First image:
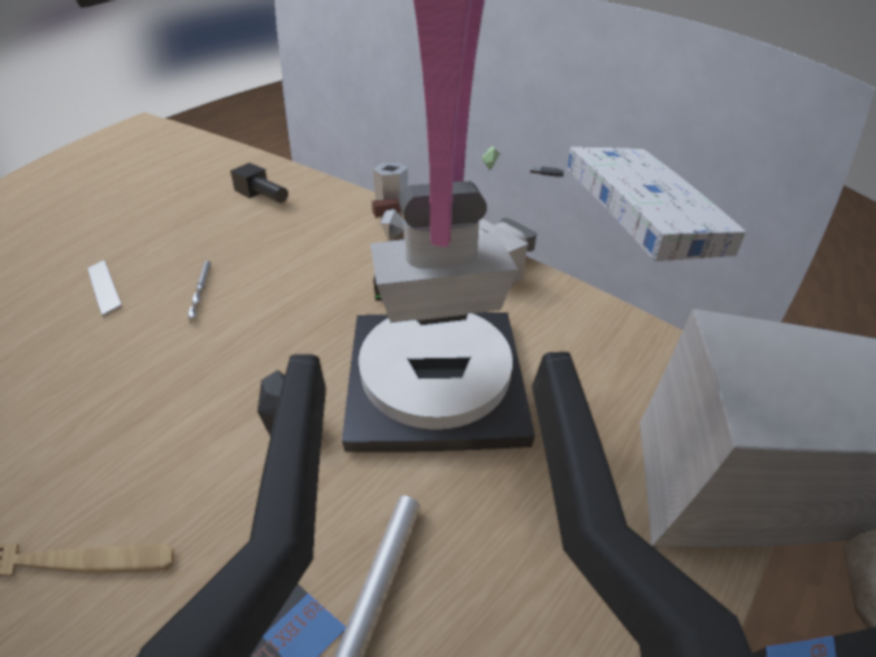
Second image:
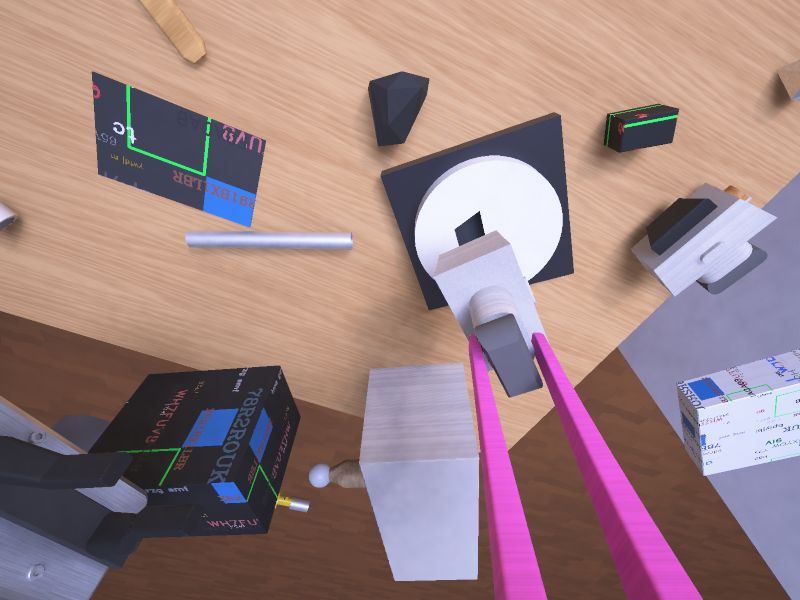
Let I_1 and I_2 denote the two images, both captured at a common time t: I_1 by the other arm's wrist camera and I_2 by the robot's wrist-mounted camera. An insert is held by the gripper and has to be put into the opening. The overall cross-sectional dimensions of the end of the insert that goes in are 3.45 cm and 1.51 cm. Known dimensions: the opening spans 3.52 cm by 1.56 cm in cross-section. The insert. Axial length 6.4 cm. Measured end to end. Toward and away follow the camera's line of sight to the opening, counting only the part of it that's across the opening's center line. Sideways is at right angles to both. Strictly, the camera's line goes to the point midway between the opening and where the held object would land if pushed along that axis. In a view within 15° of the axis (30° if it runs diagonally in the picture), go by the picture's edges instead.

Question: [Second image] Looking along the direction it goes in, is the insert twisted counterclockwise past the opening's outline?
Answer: Yes.
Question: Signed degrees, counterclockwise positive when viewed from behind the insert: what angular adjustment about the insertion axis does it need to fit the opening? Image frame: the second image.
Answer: -9
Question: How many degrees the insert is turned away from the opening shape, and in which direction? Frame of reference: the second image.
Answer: 9° counterclockwise
